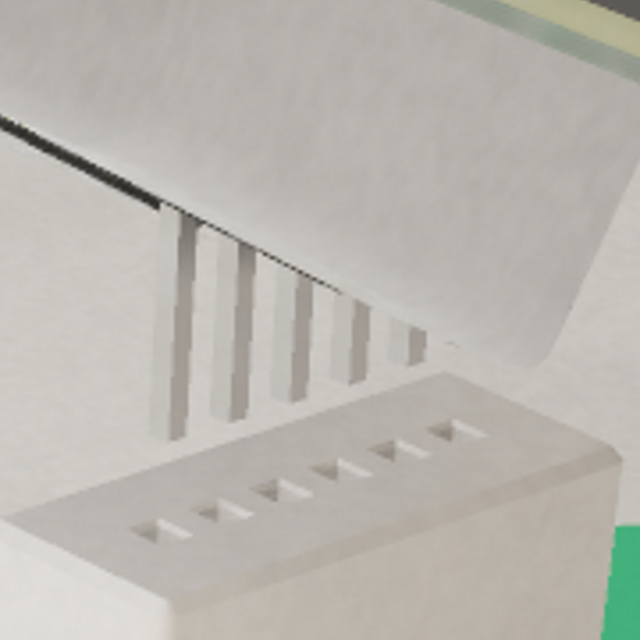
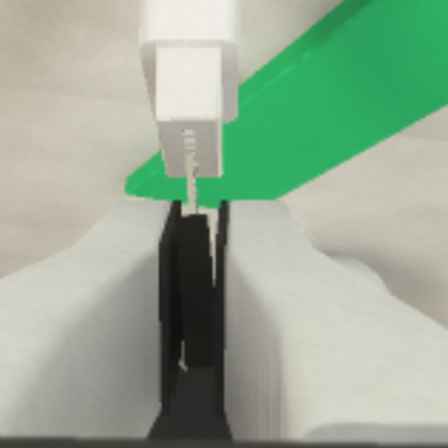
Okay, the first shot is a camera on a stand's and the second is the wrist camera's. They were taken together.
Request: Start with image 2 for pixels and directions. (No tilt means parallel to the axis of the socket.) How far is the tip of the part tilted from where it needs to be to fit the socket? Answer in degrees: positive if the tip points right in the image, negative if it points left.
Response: -4°
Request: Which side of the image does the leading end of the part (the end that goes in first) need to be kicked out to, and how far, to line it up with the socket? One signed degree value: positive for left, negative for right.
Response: -4°
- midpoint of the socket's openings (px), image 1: (310, 481)
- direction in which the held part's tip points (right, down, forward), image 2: [-0.05, -0.98, 0.16]
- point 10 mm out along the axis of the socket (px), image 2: (189, 230)
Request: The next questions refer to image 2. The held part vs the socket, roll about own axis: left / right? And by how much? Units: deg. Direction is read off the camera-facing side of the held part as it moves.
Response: 0°
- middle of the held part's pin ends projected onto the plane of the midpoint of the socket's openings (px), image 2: (191, 151)
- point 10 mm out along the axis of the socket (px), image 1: (347, 157)
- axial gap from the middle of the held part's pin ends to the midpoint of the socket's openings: 3 mm
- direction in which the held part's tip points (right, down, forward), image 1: [-0.03, 0.97, 0.25]
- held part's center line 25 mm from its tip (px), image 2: (203, 376)
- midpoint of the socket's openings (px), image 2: (190, 151)
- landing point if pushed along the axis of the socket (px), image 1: (307, 479)
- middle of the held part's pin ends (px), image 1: (318, 388)
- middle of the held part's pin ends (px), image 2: (191, 173)
